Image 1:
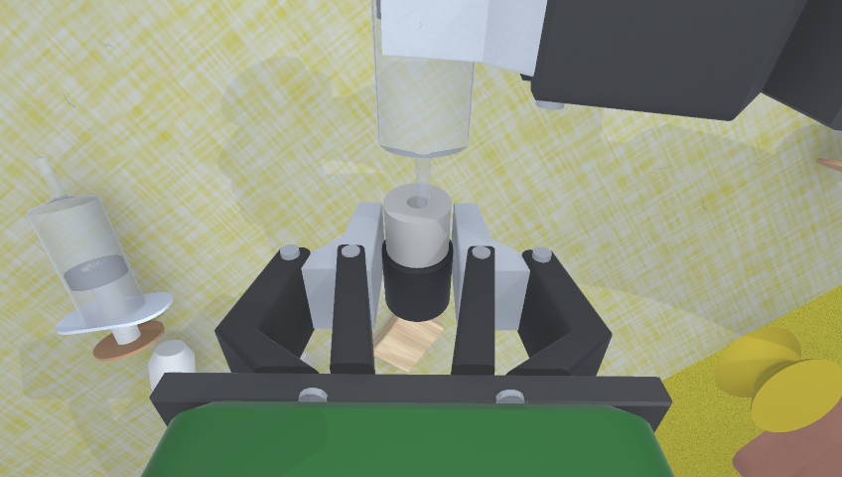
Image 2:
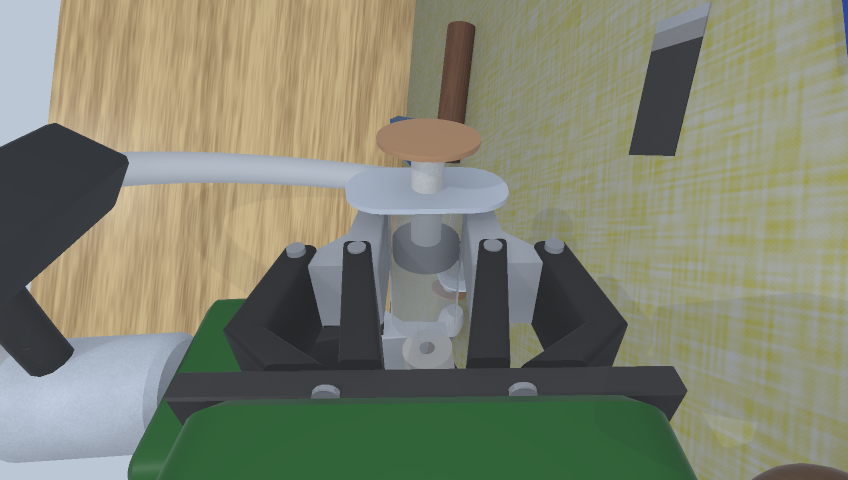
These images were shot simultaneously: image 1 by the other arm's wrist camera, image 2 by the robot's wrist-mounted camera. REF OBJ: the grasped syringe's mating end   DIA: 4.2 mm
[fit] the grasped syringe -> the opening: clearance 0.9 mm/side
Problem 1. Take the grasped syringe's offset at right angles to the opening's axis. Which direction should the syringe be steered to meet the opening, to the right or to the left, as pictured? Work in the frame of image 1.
It should be steered to the left.
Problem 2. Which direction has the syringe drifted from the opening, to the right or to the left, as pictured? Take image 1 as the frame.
It has drifted to the right.
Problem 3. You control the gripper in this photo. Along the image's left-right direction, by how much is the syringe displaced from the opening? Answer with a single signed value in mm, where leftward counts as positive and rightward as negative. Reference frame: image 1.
-1 mm
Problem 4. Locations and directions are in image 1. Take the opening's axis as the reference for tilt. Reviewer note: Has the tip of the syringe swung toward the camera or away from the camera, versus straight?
The tip has swung 7.4° toward the camera.
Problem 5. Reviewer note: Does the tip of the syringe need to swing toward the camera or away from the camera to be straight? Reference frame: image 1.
The tip needs to swing 7.4° away from the camera.
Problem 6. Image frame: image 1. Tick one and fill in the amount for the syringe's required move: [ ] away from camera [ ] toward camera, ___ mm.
Away from camera, 2 mm
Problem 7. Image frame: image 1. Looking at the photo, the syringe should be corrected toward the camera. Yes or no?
No
